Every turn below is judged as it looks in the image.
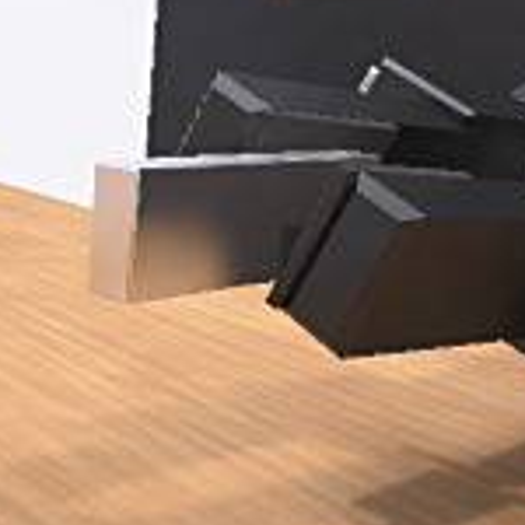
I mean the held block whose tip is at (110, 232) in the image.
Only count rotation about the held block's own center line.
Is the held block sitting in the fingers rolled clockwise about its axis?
no
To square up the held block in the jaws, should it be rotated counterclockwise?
no
